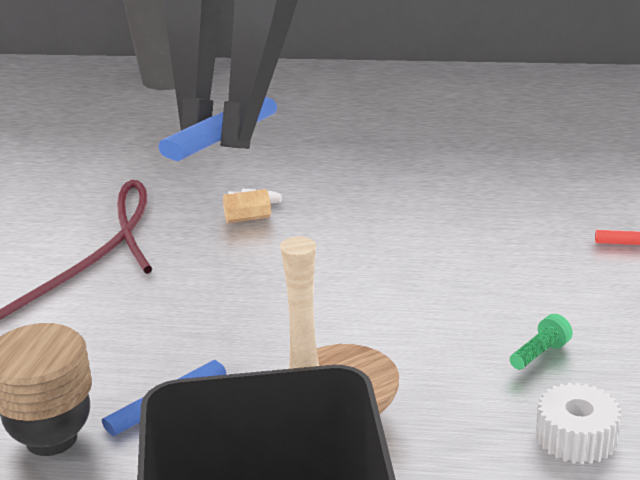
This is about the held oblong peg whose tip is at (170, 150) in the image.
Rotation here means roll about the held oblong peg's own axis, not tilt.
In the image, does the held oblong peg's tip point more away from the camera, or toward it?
toward
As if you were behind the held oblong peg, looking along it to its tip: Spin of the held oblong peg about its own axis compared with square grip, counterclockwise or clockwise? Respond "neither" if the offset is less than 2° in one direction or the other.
counterclockwise
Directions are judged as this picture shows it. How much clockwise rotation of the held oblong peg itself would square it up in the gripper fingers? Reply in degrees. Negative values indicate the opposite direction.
-13
